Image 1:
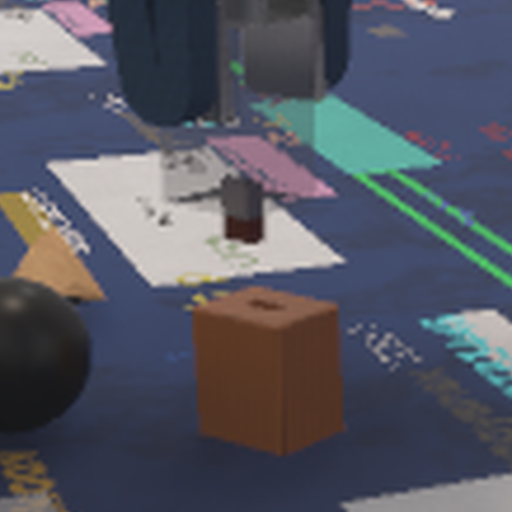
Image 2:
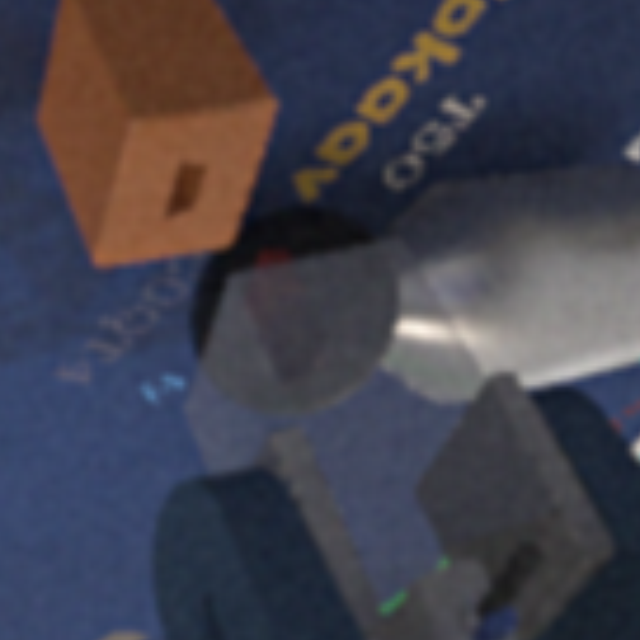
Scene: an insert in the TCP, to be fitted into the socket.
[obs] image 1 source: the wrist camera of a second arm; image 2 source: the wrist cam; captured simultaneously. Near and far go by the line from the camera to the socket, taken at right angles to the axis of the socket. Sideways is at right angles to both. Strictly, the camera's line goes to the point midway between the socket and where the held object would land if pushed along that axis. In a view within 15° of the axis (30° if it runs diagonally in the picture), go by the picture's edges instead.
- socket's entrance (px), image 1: [264, 305]
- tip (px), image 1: [242, 240]
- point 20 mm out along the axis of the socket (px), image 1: [256, 165]
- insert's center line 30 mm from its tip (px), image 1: [232, 22]
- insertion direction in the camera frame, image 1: [-0.01, 0.95, 0.30]
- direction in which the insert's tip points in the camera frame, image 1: [-0.03, 0.95, 0.30]
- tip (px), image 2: [265, 275]
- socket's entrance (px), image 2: [186, 189]
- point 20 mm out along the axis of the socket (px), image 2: [274, 377]
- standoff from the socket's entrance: 10.1 mm
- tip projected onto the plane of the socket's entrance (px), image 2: [221, 187]
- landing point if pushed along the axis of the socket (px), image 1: [246, 310]
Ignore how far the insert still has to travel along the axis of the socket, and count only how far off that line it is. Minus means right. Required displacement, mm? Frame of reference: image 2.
2.6 mm
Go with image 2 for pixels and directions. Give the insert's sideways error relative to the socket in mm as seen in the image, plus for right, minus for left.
+2.6 mm
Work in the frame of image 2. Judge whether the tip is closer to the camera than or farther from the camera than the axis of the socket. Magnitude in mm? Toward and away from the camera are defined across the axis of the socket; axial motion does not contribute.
farther, 2.0 mm
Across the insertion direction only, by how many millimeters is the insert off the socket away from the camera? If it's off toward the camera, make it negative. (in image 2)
+2.0 mm
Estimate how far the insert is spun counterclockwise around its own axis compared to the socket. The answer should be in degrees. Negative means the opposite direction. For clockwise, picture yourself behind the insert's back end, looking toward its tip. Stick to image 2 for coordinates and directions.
+1.3
